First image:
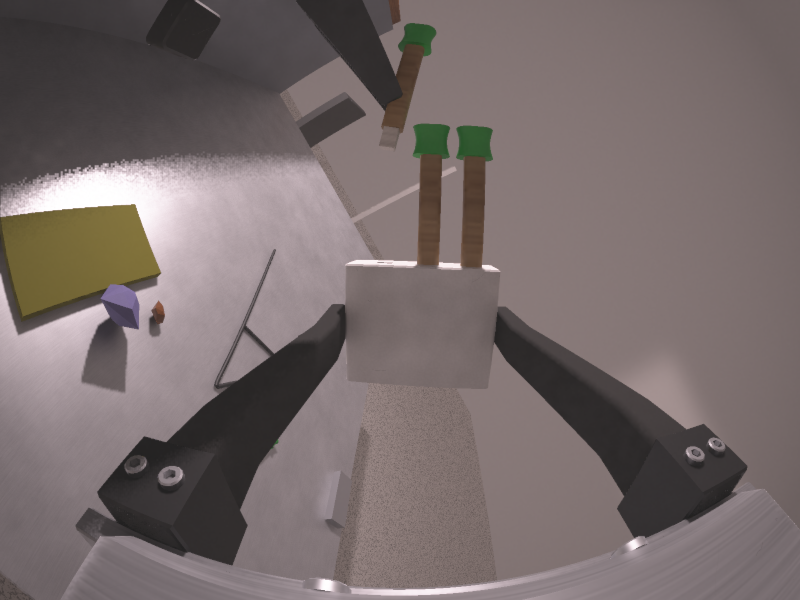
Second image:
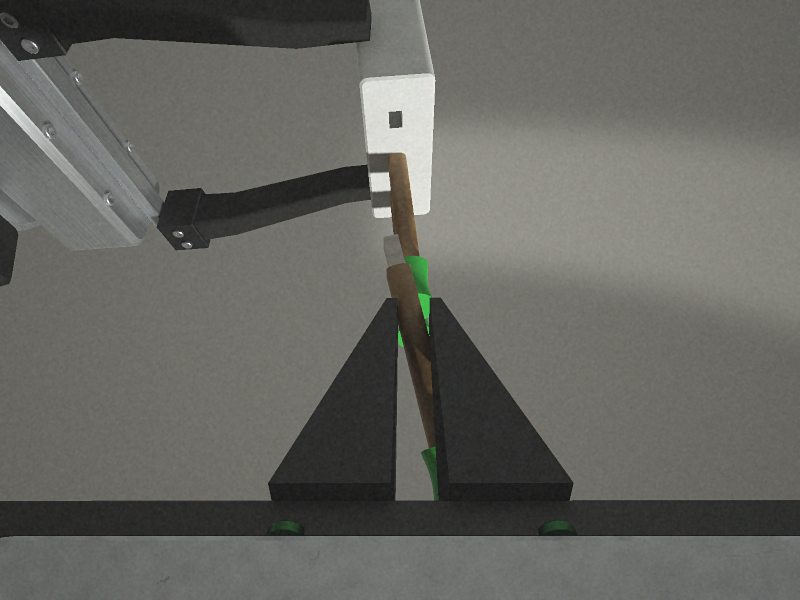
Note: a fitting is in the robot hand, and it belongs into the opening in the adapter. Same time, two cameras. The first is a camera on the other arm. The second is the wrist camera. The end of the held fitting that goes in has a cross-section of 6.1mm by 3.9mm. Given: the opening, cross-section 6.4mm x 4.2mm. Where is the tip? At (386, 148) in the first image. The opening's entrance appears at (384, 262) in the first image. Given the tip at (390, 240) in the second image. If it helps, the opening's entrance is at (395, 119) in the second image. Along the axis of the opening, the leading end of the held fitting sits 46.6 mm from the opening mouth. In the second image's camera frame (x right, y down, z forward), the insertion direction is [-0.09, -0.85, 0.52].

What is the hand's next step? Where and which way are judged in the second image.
Tilt the fitting's tail end 8 deg left and 11 deg towards the camera, pivoting on its tip. Move the fitting 5.4 mm right. Then guide it straight in.

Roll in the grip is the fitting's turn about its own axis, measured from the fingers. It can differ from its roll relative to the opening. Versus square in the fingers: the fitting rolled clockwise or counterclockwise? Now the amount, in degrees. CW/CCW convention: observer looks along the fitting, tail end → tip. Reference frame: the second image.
Clockwise, 2 deg

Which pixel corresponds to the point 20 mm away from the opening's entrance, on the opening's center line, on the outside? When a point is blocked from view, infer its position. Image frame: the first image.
(386, 214)

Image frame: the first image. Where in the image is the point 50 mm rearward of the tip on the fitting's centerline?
(412, 54)

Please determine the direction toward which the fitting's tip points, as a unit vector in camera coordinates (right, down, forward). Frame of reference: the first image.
[-0.22, 0.97, 0.08]

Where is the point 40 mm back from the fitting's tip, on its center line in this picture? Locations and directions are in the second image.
(428, 387)

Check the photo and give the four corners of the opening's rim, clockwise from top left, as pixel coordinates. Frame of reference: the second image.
(388, 111), (402, 110), (402, 127), (389, 128)

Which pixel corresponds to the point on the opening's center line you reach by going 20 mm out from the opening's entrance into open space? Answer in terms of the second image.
(401, 165)

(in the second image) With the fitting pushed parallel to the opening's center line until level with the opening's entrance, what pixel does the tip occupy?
(378, 121)

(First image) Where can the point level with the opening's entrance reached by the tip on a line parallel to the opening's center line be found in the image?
(383, 263)

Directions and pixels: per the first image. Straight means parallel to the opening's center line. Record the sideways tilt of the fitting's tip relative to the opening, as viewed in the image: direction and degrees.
Left, 11°

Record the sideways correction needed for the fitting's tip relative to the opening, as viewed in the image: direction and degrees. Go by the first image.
Right, 11°
